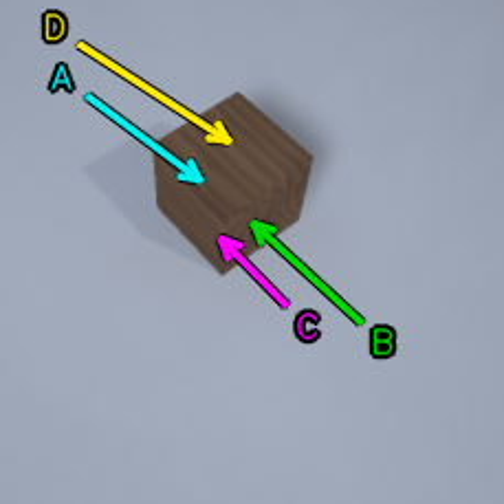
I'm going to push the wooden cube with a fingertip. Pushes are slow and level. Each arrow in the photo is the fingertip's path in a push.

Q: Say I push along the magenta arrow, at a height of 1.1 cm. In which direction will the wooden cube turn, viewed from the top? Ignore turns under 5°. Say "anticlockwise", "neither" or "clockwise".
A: clockwise
